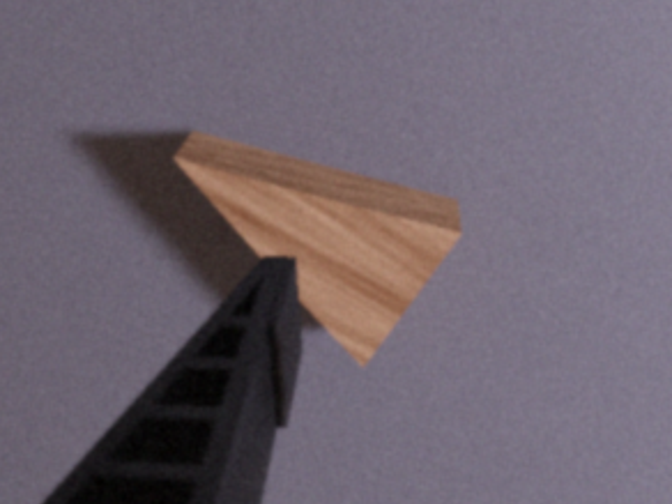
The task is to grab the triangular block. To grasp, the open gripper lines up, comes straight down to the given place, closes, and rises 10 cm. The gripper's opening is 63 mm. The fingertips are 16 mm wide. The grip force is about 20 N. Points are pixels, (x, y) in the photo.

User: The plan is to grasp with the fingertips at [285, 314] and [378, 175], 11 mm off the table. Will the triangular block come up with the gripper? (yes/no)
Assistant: yes
